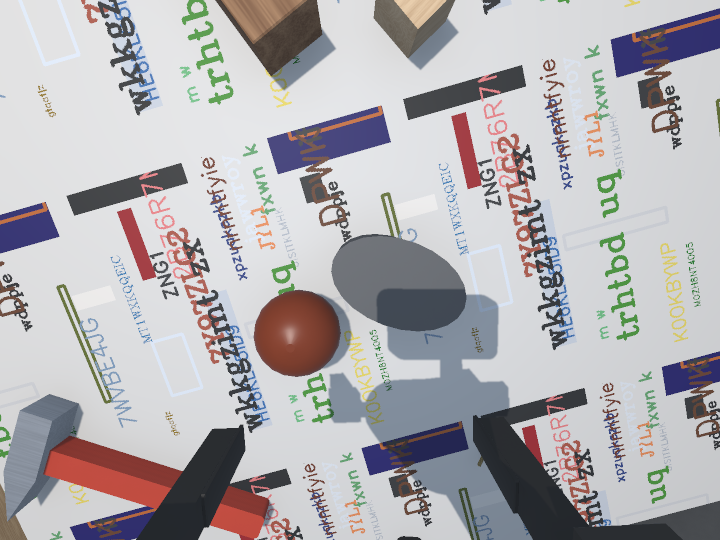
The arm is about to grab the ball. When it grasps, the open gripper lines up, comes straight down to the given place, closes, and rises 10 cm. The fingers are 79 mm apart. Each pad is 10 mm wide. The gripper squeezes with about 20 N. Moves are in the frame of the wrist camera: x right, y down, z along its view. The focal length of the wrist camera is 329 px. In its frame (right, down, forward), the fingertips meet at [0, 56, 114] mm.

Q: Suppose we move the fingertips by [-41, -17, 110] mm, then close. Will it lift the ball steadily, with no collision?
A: Yes

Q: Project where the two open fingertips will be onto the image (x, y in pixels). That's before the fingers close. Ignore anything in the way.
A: [241, 329] and [357, 325]

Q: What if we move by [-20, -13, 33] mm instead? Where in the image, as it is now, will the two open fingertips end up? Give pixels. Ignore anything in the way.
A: [226, 370] and [403, 364]

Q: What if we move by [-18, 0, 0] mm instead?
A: [194, 437] and [422, 427]

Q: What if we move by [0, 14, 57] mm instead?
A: [283, 409] and [435, 403]

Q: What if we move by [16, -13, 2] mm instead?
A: [291, 398] and [514, 389]

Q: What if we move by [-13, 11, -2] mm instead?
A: [203, 472] and [436, 462]

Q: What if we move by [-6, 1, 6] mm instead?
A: [234, 432] and [451, 423]

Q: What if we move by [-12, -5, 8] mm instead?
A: [220, 412] and [434, 403]

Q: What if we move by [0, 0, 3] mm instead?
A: [247, 433] and [470, 424]
